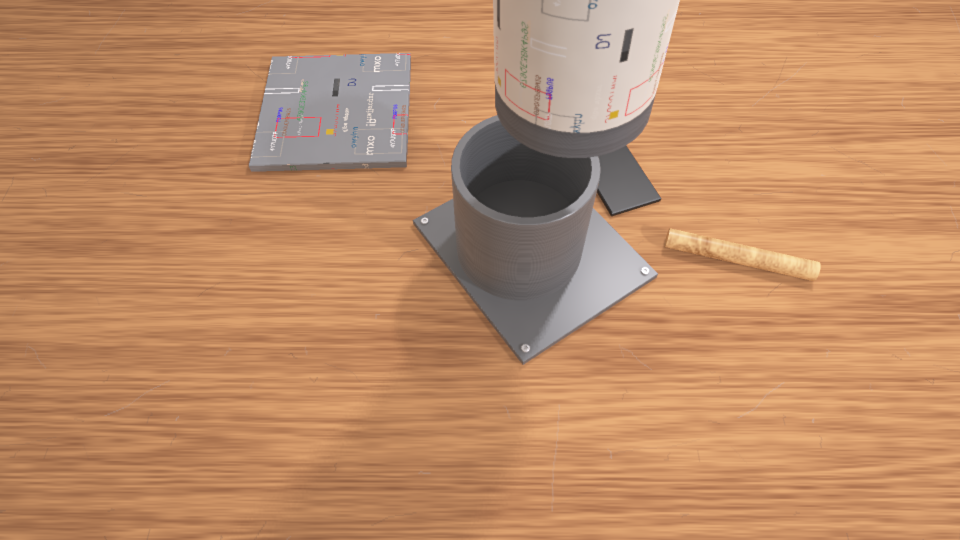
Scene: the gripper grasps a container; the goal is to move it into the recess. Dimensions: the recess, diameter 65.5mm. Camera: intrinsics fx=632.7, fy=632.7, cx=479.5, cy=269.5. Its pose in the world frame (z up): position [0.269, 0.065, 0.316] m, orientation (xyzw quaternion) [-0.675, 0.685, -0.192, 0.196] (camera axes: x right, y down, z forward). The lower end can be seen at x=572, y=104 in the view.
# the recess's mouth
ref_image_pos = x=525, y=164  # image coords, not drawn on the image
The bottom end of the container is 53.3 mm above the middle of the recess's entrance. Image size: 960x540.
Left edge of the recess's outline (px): x=460, y=157
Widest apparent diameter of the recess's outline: 132 px
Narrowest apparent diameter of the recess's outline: 100 px
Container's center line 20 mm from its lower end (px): x=576, y=64
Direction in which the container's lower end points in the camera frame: [0.03, 0.55, 0.84]
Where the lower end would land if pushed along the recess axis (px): x=559, y=187
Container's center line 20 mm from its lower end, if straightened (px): x=577, y=65
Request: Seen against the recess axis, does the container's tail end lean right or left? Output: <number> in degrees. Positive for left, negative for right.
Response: 2
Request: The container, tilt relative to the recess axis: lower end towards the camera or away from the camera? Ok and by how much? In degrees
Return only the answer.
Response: 1 degree towards
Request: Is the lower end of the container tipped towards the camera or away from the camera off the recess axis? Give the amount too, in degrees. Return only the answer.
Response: 1 degree towards
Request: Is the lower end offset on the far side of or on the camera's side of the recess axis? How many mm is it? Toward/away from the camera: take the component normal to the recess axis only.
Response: 12.6 mm to the camera's side
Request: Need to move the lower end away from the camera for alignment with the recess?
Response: Yes
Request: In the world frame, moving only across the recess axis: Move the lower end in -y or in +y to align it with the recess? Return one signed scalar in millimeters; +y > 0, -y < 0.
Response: 15.5
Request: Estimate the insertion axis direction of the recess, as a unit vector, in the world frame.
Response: [0.00, 0.00, -1.00]
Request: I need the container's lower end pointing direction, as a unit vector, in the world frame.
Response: [-0.02, -0.03, -1.00]
